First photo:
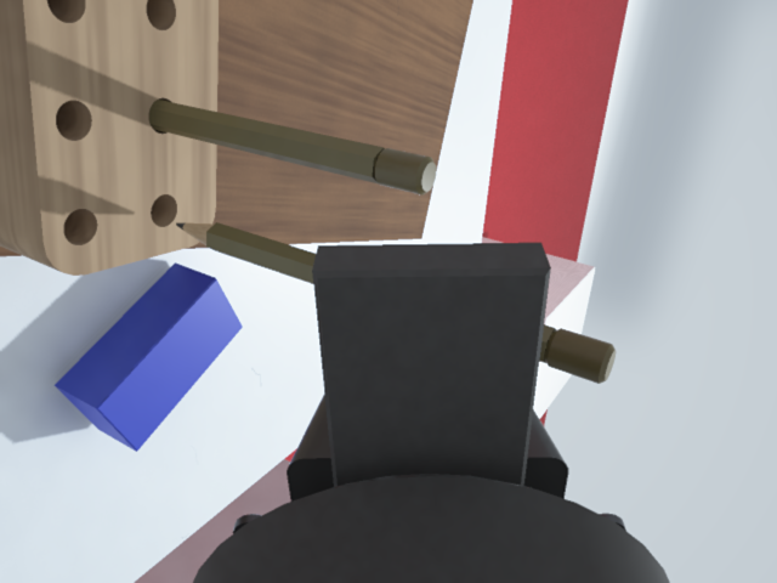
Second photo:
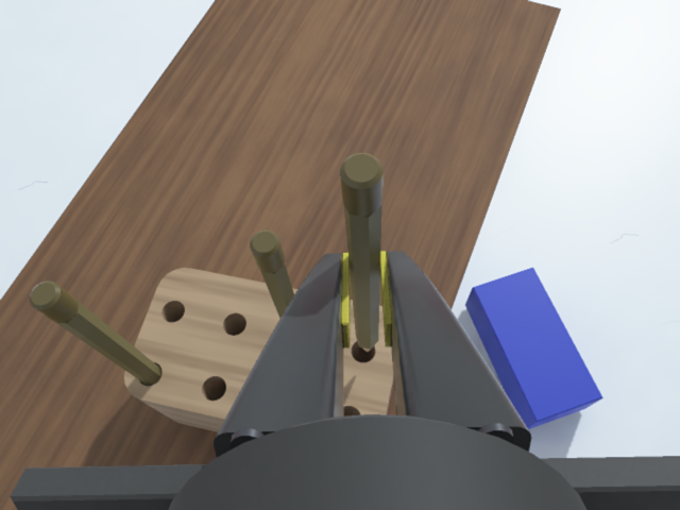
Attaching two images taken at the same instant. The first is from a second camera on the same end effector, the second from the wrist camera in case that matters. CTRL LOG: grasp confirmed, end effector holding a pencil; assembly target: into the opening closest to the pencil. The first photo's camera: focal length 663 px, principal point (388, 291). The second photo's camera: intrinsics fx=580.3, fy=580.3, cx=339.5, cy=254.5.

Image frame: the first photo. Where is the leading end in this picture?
(176, 224)

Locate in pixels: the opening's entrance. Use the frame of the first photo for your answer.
(164, 210)

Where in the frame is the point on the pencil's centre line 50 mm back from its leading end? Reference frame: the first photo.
(310, 267)

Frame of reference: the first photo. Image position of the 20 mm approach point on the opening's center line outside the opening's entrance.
(212, 226)

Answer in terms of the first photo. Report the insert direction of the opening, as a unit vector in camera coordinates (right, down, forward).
[-0.84, -0.28, 0.46]

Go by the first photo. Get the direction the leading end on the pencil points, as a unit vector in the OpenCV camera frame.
[-0.84, -0.27, 0.47]

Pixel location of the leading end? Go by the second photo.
(367, 350)

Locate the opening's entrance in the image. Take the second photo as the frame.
(363, 351)

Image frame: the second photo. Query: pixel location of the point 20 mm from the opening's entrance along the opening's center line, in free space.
(362, 335)

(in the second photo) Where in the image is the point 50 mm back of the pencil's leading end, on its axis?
(366, 306)

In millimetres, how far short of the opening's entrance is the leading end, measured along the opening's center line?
7.2 mm

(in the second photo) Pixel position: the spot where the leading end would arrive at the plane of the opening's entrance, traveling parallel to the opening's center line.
(367, 355)

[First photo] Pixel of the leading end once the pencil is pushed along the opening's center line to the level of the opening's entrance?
(160, 218)

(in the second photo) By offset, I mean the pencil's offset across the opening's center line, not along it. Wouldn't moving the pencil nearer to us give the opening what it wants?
No

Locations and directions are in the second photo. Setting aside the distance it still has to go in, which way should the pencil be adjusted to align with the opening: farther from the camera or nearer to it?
Farther

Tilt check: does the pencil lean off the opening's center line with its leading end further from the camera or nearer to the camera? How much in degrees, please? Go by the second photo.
Further, 0.2 deg

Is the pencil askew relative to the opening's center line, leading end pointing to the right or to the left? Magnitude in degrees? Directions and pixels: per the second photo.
Right, 0.5 deg

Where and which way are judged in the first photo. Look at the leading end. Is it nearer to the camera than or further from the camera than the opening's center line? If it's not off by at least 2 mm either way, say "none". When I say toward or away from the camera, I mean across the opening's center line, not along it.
none

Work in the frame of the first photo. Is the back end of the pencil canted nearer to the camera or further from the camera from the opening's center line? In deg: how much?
Nearer, 0.4 deg
